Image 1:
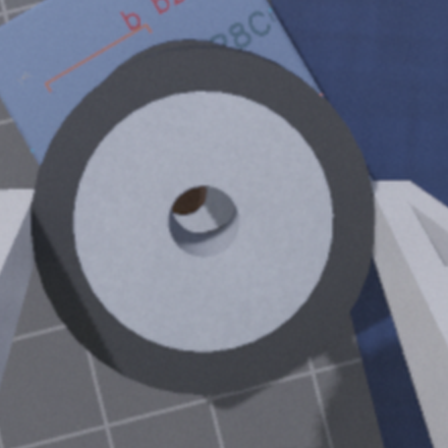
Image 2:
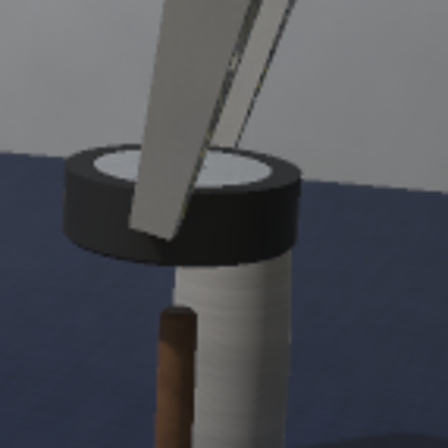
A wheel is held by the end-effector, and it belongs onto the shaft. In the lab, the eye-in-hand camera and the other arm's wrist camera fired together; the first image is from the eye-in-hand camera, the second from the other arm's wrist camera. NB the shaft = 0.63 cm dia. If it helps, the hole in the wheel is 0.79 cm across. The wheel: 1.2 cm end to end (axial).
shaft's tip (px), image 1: x=183, y=193
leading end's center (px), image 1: x=203, y=200
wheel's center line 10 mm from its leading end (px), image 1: x=203, y=218
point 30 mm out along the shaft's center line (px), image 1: x=177, y=243
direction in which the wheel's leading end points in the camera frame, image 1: [-0.02, 0.02, 1.00]
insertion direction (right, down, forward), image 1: [-0.02, 0.03, 1.00]
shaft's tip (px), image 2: x=178, y=309
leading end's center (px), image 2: x=178, y=236
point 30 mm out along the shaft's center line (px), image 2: x=186, y=128
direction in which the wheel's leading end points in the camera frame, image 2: [-0.02, 0.96, 0.28]
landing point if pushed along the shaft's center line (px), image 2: x=176, y=304
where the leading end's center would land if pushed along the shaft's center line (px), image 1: x=203, y=185
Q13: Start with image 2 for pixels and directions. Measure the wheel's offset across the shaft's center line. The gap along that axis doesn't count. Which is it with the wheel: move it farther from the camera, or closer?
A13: Move it closer to the camera, 2.8 mm.
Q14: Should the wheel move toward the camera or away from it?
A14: toward
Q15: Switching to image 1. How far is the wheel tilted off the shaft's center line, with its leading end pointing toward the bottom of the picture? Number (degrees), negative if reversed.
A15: -1
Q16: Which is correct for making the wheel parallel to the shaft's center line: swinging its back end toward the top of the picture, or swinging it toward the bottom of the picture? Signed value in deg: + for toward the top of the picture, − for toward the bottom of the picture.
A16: 1
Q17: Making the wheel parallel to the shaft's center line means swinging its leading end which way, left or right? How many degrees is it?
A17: 0°
